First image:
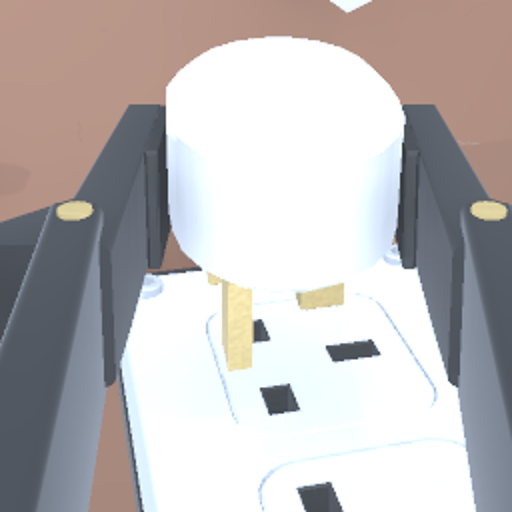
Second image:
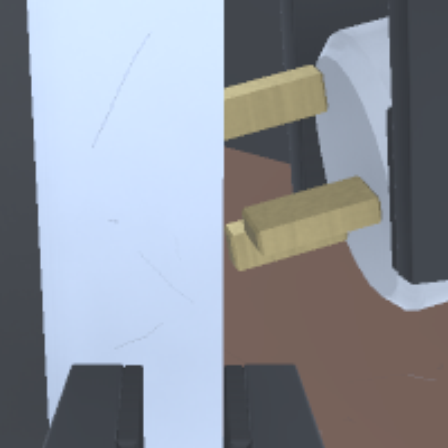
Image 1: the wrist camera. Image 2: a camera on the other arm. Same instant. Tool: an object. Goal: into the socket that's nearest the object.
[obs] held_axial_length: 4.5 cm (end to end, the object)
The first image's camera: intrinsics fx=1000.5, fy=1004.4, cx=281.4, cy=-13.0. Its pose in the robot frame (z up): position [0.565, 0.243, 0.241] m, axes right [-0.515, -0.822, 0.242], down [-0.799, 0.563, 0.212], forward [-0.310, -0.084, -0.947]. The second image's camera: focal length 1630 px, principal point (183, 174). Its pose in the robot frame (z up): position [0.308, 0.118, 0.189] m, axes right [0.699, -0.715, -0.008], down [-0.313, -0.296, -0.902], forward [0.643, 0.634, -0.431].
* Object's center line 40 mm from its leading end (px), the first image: (282, 112)
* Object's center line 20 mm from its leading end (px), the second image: (364, 174)
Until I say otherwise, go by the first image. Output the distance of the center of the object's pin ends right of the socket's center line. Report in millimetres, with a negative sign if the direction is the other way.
-7
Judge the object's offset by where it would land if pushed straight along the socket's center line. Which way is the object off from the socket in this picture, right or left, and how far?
Left, 7 mm
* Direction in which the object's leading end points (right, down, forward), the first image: [-0.02, 0.92, 0.38]
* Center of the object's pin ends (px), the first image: (278, 307)
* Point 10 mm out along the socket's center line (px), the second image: (229, 257)
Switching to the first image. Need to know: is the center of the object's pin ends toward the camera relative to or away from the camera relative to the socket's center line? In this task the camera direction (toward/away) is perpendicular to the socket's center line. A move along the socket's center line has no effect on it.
Toward
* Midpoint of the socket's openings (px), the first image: (314, 356)
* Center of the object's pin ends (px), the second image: (235, 211)
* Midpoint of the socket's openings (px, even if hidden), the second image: (160, 266)
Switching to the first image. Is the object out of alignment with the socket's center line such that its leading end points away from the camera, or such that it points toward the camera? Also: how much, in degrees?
Away, 10°
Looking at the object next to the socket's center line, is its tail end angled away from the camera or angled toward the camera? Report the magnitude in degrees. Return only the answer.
Toward, 10°
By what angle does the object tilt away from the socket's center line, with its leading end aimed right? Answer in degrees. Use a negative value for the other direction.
-1
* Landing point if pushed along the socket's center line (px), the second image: (148, 221)
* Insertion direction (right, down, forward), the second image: [-0.97, 0.11, -0.21]
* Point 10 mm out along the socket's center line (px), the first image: (315, 307)
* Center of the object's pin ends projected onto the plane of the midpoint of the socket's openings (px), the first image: (278, 371)
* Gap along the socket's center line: 13 mm
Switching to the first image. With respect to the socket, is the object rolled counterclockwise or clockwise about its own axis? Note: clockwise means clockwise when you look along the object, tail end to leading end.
Clockwise
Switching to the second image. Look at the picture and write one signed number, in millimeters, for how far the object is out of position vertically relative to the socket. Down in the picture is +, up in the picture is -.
-6 mm
